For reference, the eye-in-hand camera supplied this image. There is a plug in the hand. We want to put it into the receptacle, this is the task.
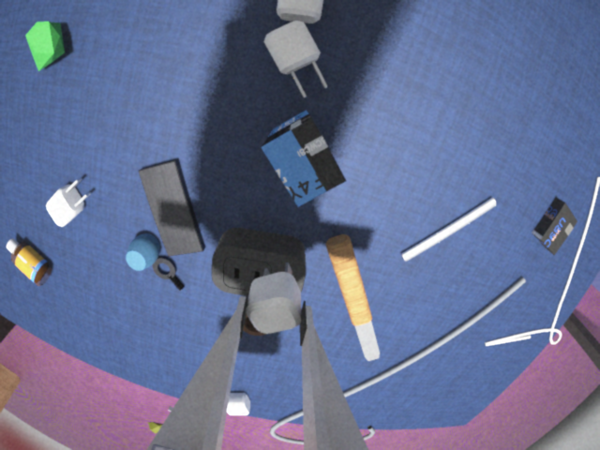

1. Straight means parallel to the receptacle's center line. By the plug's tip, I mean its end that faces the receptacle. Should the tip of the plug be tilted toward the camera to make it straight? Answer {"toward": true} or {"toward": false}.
{"toward": false}

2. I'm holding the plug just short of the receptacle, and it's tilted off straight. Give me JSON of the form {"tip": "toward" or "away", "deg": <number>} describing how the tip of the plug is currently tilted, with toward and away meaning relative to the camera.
{"tip": "toward", "deg": 2}

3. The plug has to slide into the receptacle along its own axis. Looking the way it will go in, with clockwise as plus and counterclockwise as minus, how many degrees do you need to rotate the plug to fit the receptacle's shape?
+29°

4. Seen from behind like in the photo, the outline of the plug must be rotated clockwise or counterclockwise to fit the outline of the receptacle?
clockwise

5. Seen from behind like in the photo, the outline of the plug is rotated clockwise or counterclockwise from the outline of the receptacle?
counterclockwise

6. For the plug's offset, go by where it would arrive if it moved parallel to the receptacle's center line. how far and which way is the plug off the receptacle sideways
18.0 mm right

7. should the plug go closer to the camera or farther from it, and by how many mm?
farther from the camera, 16.1 mm

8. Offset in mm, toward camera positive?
16.1 mm

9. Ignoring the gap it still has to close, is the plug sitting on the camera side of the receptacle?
Yes

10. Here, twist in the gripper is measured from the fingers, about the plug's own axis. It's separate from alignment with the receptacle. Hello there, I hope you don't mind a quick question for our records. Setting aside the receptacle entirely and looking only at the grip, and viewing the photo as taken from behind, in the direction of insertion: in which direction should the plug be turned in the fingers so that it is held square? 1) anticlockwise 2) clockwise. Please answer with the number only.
2

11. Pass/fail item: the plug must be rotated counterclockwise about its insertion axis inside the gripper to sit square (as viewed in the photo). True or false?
False

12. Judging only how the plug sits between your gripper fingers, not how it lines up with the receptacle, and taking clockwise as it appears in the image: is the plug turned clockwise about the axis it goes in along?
No
